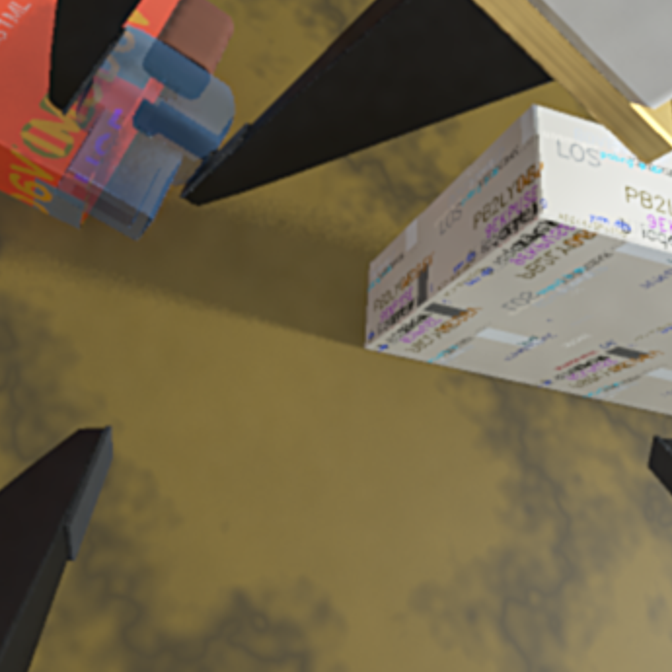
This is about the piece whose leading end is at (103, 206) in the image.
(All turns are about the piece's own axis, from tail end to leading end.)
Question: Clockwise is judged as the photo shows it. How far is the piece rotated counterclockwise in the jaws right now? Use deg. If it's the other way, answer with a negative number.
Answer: 6

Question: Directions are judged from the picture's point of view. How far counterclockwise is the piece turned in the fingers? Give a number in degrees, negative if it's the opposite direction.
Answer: 6
